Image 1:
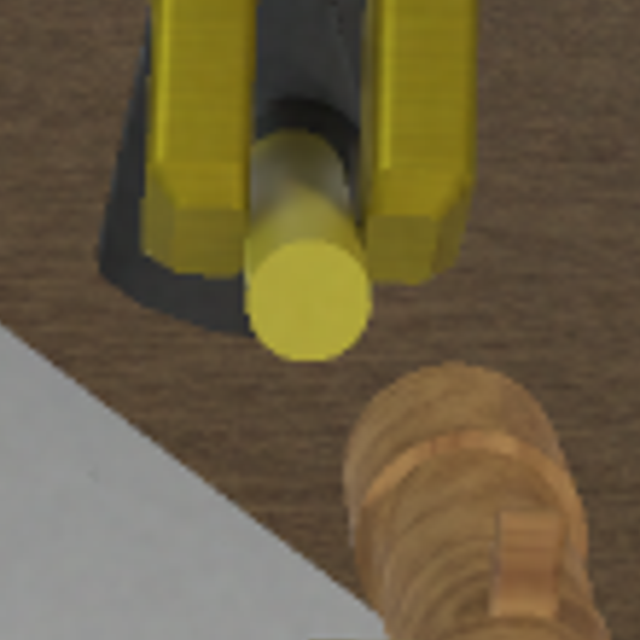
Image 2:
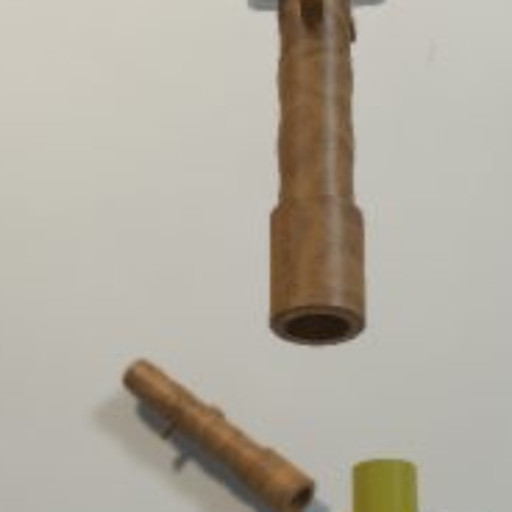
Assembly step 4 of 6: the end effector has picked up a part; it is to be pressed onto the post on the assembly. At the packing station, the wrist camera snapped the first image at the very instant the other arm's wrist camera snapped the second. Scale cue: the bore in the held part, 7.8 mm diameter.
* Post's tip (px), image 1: [309, 301]
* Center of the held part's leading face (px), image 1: [451, 468]
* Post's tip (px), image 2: [383, 469]

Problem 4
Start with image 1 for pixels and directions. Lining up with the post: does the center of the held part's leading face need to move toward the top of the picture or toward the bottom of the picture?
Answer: Up

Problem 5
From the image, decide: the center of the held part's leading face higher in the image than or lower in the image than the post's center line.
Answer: Lower
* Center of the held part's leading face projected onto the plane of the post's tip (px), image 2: [319, 483]
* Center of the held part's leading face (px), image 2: [317, 327]
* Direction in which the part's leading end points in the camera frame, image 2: [0.01, 0.94, -0.35]
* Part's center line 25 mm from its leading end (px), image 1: [486, 605]
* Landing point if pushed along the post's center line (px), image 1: [428, 379]

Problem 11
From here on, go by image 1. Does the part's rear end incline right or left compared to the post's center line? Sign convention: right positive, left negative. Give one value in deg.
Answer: 0
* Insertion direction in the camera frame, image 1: [0.05, -0.34, 0.94]
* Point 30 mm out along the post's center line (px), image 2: [375, 228]
